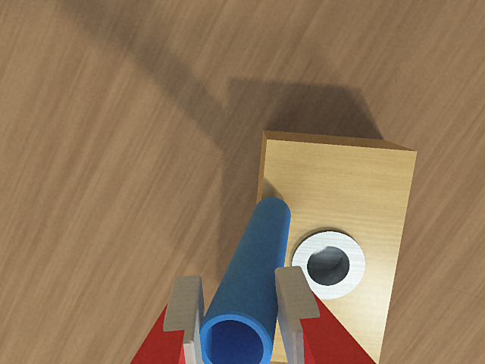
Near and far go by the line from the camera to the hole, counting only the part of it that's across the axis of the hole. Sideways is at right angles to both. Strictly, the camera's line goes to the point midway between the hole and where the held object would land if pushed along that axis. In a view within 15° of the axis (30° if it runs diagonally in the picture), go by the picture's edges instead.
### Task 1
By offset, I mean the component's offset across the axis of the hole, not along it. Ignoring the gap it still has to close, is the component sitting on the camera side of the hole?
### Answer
Yes

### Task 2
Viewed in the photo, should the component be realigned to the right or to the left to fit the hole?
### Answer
Right

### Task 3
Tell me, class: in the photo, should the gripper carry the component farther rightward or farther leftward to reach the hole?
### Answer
It should carry it farther rightward.

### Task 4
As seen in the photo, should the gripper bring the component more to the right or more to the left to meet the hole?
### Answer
It should bring it more to the right.

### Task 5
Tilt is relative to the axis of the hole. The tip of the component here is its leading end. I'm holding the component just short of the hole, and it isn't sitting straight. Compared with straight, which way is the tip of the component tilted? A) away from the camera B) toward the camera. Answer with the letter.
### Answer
A

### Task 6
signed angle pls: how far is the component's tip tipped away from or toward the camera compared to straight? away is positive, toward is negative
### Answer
+4°

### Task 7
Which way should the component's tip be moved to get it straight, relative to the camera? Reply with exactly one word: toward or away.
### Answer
toward

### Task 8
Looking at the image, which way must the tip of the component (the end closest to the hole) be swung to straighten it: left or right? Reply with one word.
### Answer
left

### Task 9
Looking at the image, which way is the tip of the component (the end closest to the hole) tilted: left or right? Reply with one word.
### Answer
right
